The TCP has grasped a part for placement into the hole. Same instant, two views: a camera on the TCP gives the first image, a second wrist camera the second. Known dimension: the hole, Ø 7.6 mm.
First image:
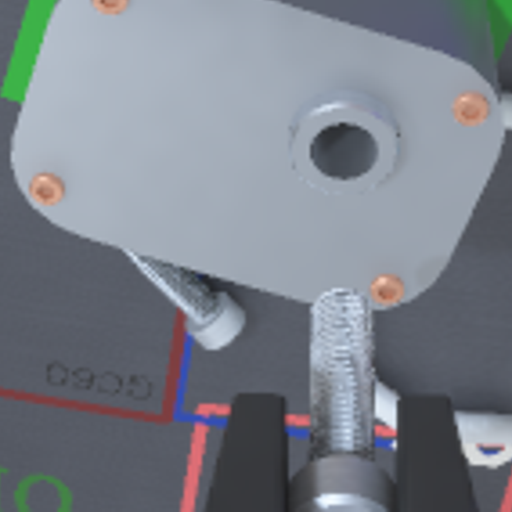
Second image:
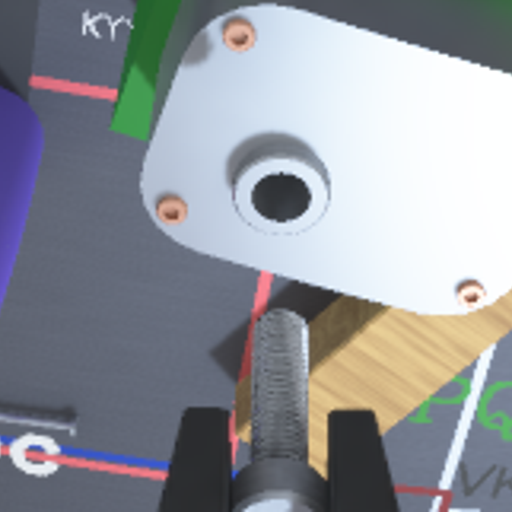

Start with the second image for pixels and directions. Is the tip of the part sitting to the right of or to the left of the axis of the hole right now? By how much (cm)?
0.0 cm
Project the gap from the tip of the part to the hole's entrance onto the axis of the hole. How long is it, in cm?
2.7 cm
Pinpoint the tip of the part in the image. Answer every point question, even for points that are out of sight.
[280, 329]
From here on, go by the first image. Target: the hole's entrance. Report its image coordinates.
[343, 151]
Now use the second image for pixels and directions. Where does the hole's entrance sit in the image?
[281, 197]
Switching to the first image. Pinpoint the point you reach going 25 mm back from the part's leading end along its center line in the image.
[341, 488]
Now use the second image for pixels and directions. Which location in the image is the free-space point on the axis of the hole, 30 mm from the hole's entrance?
[280, 347]
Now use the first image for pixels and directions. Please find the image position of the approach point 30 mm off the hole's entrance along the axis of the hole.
[342, 321]
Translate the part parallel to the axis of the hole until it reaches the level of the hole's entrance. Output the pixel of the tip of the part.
[344, 156]
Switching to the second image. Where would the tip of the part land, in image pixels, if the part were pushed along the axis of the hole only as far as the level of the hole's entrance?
[281, 193]
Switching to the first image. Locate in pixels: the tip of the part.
[342, 310]
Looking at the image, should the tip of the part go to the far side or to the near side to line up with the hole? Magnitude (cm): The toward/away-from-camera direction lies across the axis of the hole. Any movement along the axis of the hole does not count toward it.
near side, 0.1 cm
